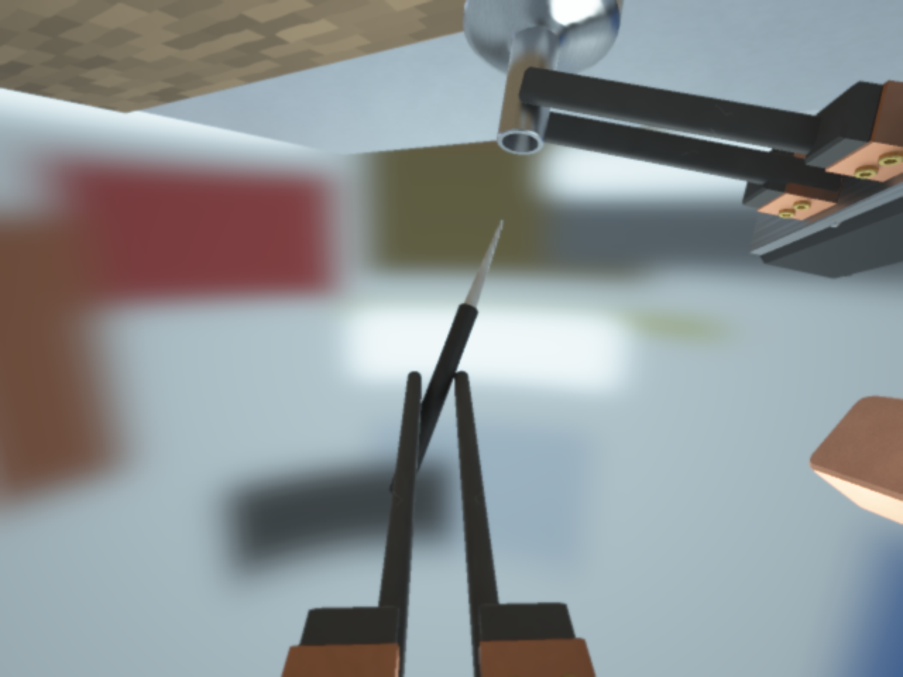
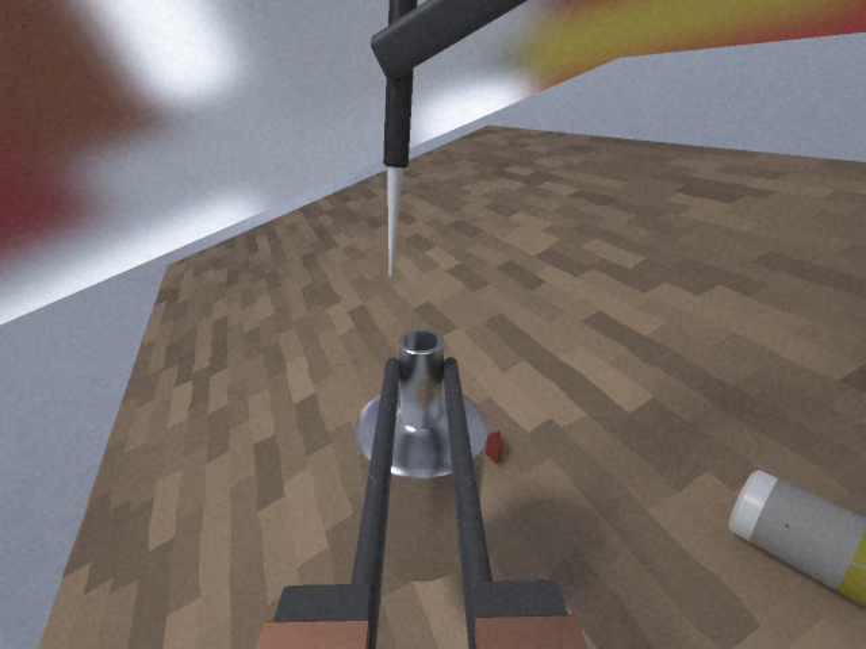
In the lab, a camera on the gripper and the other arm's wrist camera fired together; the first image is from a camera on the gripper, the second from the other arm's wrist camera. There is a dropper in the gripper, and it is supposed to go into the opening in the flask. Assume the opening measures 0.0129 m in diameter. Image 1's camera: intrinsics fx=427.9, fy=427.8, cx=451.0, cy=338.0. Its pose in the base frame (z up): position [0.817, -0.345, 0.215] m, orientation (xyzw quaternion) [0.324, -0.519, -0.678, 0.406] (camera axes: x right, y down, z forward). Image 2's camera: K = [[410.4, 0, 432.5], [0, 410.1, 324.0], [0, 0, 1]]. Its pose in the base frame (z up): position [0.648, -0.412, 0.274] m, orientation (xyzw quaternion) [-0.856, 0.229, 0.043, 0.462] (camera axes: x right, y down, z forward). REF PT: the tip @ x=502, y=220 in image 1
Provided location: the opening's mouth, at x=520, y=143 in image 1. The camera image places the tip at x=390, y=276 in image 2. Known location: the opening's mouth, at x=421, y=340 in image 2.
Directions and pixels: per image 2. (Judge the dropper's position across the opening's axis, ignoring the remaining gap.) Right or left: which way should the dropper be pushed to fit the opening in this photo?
It should be pushed to the right.
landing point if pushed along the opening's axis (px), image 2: x=393, y=337
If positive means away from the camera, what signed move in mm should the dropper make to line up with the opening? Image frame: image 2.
-2.7 mm
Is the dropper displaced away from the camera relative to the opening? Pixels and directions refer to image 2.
Yes
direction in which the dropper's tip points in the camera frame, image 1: [0.36, -0.93, 0.08]
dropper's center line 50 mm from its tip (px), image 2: x=398, y=113
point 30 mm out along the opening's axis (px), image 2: x=421, y=263
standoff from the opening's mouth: 24.5 mm
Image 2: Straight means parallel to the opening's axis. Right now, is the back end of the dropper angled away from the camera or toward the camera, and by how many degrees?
Away from the camera, 11 degrees
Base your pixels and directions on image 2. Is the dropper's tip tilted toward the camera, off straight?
Yes.
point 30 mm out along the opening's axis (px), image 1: x=506, y=226
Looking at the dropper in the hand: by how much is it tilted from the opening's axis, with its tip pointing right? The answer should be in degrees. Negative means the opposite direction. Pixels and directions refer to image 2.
-5
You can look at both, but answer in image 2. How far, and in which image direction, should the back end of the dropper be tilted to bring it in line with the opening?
5° to the left
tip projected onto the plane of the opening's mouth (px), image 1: x=512, y=156
